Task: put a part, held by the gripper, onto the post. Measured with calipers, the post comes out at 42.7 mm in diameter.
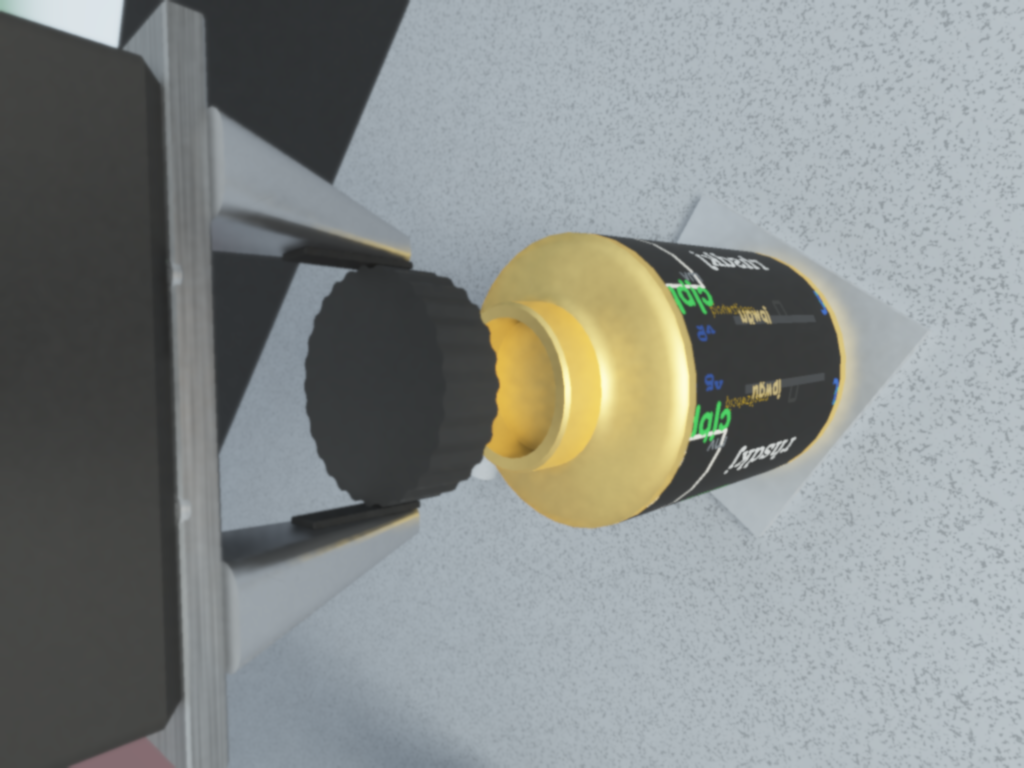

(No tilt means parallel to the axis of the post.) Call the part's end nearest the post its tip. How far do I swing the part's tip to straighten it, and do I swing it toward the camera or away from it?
6°, toward the camera

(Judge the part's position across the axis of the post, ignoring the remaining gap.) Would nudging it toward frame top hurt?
Yes

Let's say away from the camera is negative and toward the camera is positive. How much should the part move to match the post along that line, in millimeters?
-3.4 mm

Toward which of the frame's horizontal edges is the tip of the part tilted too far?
Toward the bottom edge
